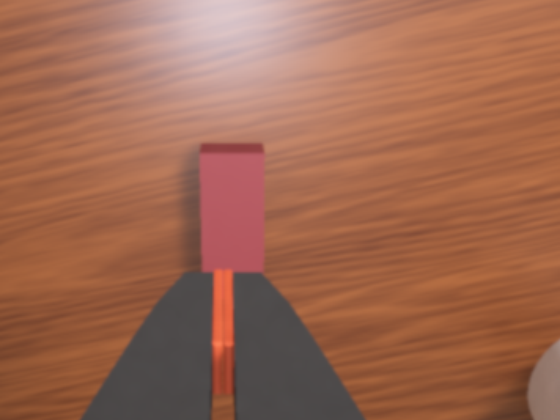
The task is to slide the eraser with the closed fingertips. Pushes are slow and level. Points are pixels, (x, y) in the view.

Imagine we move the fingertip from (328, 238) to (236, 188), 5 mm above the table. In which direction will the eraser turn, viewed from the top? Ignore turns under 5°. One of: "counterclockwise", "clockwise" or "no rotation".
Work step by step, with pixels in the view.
In the view, it goes mostly left.
The center of mass is at (232, 221).
The push's line passes above the center of mass.
Pushing left, above the center of mass, turns it counterclockwise.
Answer: counterclockwise
